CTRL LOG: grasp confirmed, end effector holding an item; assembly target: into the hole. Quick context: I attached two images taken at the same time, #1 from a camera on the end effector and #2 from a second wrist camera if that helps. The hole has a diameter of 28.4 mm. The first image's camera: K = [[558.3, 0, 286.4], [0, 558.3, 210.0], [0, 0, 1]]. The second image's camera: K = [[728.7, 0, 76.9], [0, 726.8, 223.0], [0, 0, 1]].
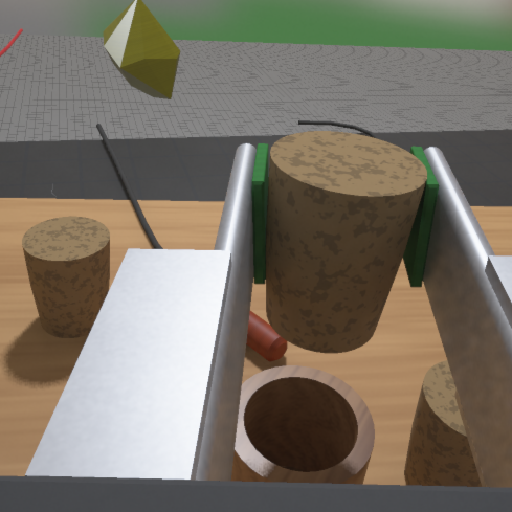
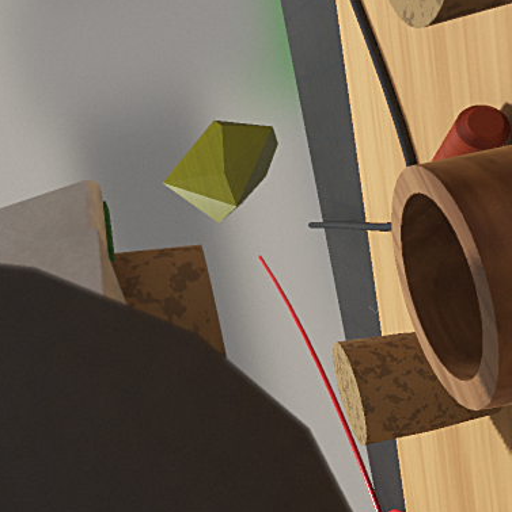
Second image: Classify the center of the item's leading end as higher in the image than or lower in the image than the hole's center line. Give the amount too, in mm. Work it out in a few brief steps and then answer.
Leading end at (217, 320), hole at (437, 285)
Gap along the axis ≈ 32.7 mm
Pushed straight in, it lands at (433, 279)
Its miss has a component of 6.3 px toward the top of the picture
Scale that way ≈ 6.8 px/mm
Offset = 6.3 / 6.8 = 0.9 mm
=> 0.9 mm higher
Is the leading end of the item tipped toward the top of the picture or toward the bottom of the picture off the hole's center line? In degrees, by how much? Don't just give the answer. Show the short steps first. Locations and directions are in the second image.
Leading end at (217, 320)
10 mm back along its center line: (153, 332)
If it were straight, that would be at (153, 332)
The difference has a component of 0.4 px toward the top of the picture
At about 6.44 px/mm, that's 0.4 / 6.44 = 0.1 mm
Its rear end leans asin(0.1 / 10) = 1° that way, so its leading end points toward the bottom of the picture
=> 1° down
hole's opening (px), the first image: (301, 420)
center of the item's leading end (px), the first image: (321, 314)
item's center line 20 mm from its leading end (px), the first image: (334, 236)
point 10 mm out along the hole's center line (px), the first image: (306, 391)
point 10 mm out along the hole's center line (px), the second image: (368, 298)
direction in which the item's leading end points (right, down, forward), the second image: [0.97, -0.20, -0.13]
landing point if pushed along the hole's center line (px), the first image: (302, 416)
